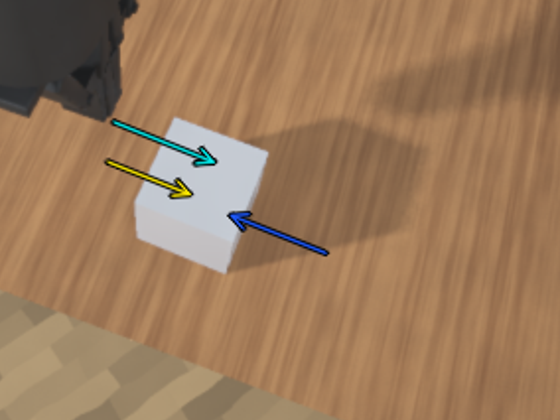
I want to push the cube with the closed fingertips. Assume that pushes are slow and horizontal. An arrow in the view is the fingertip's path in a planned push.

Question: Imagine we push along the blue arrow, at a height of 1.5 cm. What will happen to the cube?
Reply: It slides along with almost no turn.
